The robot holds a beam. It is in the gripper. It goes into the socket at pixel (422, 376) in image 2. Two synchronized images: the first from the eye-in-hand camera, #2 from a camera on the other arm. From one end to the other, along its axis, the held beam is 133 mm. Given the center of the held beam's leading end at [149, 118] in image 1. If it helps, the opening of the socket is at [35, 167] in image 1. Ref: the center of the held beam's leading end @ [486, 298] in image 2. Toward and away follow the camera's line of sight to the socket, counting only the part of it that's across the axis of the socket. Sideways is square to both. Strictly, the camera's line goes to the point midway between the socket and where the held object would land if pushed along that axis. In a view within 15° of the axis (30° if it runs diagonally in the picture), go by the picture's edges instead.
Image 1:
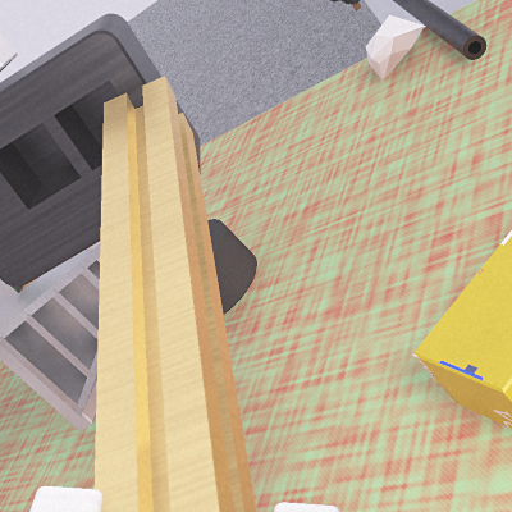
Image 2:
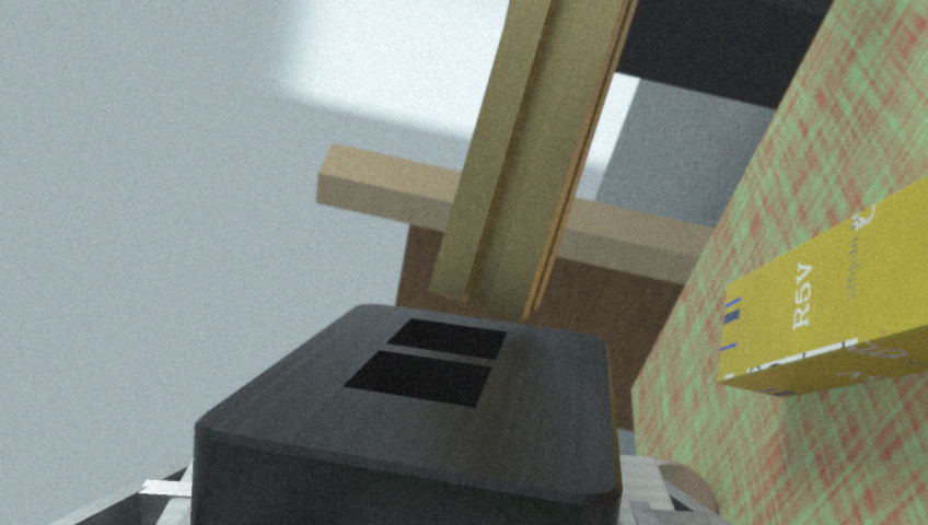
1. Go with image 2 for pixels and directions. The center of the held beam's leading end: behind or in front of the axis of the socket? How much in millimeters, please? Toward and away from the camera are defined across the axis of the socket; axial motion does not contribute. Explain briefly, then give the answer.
Image 2: tip at [486, 298], socket at [422, 376]
Image 1: tip at [149, 118], socket at [35, 167]
Let g be the gap along the axis, d the offset away from image 2's camera, and s the offset to the right in image 2
s ≈ 7.7 mm
In image 2 it looks 13.1 mm out along the axis: 0.95 g + 0.33 d - 0.01 s = 13.1
In image 1 it looks -22.2 mm out along the axis: 0.35 g - 0.89 d + 0.3 s = -22.2
Solving: g = 3.8 mm, d = 29.0 mm
So: 29.0 mm behind

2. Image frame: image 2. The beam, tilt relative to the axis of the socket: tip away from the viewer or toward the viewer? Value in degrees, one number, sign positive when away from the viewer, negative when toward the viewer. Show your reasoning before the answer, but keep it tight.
If it were straight, the beam would be seen about 77° from end-on
It's seen about 75° from end-on
Its rear end leans 77 - 75 = 2° toward the viewer, so its tip points away from the viewer
So: 2

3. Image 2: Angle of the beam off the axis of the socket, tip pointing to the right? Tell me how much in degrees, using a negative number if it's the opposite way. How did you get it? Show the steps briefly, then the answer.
Tip at [486, 298]
30 mm back along its center line: [542, 114]
If it were straight, that would be at [507, 108]
The difference has a component of 34.5 px to the right
At about 6.58 px/mm, that's 34.5 / 6.58 = 5.2 mm
Its rear end leans asin(5.2 / 30) = 10° that way, so its tip points to the left
So: -10

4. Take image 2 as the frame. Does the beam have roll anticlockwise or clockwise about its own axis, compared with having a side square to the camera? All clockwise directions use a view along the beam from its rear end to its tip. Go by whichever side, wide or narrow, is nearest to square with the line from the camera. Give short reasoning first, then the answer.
Across its tip, its midline runs from [443, 283] to [530, 314]
Square to the camera, that would run from [441, 284] to [531, 312]
So it's rolled about 12° clockwise
So: clockwise

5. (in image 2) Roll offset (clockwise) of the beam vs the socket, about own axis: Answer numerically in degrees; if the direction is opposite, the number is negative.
8
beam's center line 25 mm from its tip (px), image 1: [152, 168]
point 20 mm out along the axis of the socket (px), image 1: [19, 195]
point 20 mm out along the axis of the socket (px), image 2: [438, 215]
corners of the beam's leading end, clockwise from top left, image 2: [428, 290], [457, 276], [539, 305], [519, 324]
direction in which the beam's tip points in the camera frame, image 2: [-0.27, 0.94, 0.22]
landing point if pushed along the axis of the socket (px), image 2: [483, 322]
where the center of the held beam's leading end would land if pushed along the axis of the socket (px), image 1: [150, 113]
